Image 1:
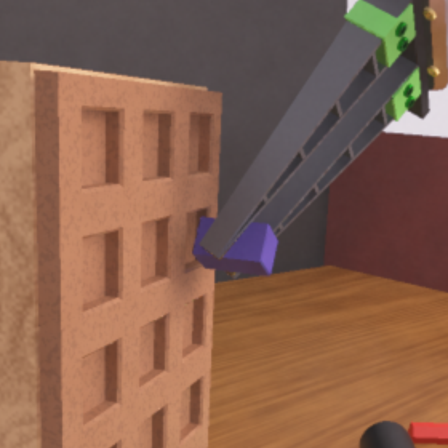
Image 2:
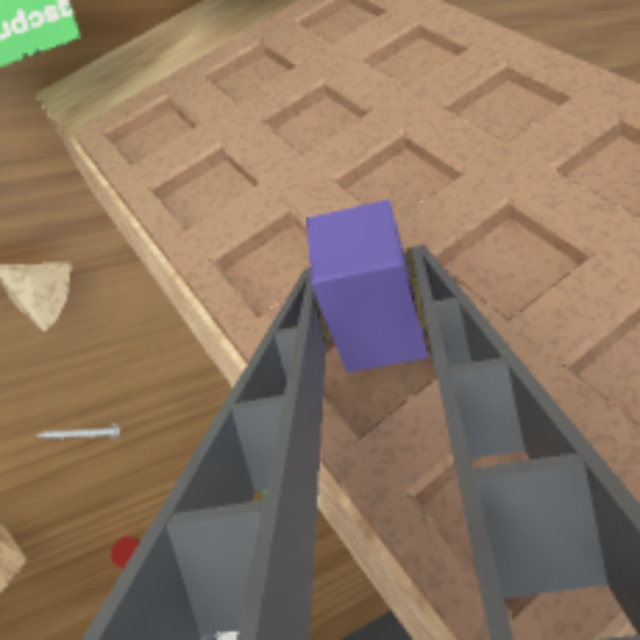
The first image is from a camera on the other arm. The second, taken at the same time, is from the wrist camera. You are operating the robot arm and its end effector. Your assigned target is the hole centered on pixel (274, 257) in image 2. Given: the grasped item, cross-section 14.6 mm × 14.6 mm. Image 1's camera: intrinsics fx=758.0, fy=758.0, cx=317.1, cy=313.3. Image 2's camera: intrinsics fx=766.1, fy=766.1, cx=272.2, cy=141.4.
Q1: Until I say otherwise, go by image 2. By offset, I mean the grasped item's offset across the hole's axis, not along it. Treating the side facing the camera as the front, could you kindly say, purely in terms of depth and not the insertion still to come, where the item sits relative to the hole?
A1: In front of it
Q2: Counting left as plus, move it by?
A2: 15.0 mm
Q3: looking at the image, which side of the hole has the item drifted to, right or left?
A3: right
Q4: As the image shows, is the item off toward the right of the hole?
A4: Yes
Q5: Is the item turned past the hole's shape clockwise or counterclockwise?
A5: clockwise
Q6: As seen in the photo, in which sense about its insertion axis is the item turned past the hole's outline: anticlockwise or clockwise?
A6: clockwise
